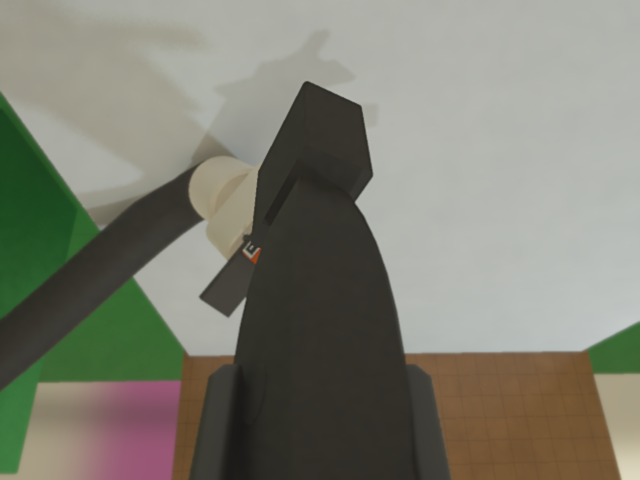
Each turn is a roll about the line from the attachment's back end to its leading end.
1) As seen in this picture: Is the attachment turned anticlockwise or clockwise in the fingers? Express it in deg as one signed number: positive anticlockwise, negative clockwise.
-27
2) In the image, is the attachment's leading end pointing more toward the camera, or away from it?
away
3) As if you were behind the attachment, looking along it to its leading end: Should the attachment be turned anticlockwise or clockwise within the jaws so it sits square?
anticlockwise
